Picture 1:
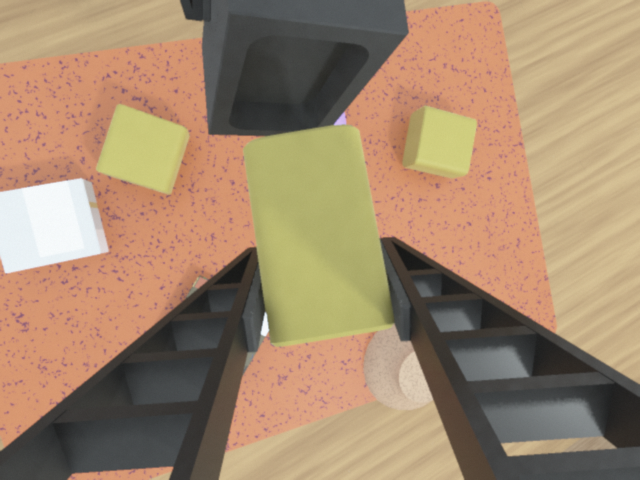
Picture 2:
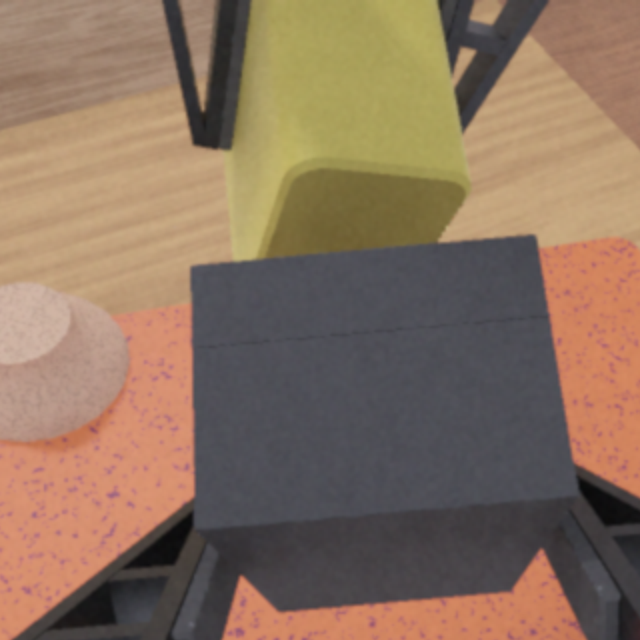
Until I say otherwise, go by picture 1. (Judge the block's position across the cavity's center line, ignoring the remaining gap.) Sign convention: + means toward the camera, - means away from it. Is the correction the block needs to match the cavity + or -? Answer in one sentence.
The correction is +.
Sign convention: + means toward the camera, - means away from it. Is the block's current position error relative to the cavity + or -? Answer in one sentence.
The error is -.
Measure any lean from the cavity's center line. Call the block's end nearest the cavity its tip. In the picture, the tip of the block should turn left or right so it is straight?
right
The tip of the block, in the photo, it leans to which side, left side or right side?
left
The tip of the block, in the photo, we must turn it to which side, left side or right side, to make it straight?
right
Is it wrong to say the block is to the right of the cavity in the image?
No
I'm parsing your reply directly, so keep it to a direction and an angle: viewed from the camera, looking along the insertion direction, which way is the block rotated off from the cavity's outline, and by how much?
counterclockwise 20°
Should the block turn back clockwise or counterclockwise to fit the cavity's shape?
clockwise
